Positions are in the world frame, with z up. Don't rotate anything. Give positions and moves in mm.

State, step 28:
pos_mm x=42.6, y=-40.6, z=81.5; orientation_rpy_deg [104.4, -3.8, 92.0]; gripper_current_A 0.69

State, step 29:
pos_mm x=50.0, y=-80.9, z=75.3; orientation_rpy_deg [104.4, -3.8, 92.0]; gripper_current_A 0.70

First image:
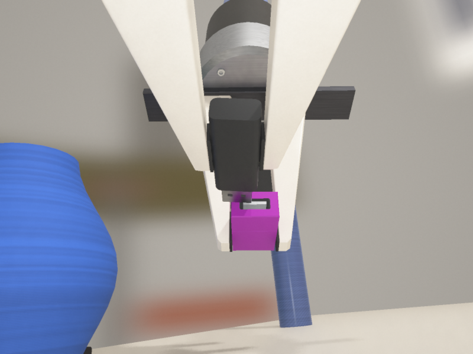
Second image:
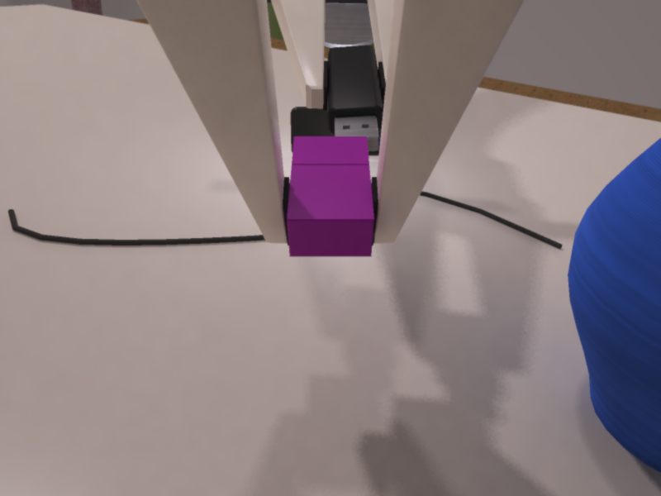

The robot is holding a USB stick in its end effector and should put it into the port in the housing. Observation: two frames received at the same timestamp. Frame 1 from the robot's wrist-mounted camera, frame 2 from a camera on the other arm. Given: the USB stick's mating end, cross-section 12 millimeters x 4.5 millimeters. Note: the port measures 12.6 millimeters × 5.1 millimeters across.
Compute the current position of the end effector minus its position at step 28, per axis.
x=7.4, y=-40.3, z=-6.2
